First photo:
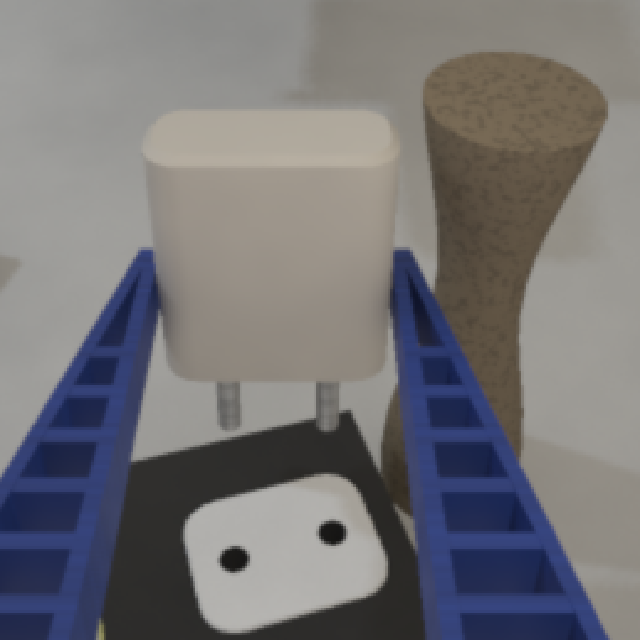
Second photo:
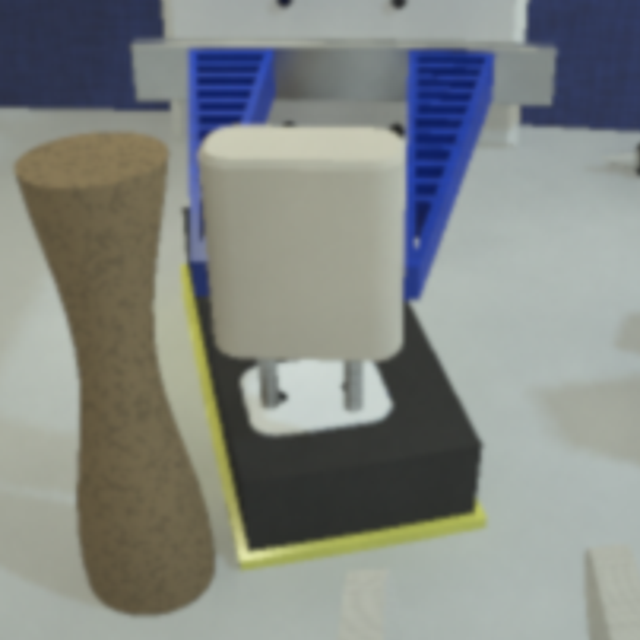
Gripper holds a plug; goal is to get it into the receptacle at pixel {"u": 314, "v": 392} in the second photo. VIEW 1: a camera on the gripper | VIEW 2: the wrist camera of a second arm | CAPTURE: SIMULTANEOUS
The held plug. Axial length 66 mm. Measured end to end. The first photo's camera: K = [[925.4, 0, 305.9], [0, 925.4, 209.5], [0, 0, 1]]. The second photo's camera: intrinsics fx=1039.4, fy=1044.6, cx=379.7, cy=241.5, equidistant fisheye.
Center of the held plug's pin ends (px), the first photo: [278, 424]
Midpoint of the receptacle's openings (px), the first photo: [284, 546]
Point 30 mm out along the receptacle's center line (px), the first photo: [278, 435]
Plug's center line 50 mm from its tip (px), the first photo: [273, 214]
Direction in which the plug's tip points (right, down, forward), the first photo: [0.00, 0.83, 0.56]
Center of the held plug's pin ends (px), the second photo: [311, 406]
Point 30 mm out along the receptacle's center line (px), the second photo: [313, 290]
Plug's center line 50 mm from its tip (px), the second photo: [304, 214]
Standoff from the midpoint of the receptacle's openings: 1.14 cm
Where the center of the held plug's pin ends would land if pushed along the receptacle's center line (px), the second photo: [312, 444]
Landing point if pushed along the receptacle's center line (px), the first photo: [280, 463]
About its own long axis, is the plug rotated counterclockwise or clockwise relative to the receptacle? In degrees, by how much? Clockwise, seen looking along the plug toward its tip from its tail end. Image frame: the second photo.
Clockwise, 17°
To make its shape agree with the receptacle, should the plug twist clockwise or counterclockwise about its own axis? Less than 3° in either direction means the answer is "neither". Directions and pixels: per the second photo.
Counterclockwise
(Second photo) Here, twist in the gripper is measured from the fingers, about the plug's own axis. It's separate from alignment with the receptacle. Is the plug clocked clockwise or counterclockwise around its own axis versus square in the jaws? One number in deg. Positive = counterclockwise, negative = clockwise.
0
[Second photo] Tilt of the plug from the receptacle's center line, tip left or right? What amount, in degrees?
Right, 1°
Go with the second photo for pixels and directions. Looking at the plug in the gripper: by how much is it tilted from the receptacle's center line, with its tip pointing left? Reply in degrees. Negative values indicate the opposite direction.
-1
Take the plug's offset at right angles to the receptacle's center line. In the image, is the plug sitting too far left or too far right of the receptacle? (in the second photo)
Left
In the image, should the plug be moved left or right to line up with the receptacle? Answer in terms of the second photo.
Right
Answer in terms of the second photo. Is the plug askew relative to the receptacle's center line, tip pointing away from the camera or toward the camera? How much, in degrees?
Away, 1°
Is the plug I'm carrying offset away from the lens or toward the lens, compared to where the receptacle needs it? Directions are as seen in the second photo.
It's offset toward the lens.
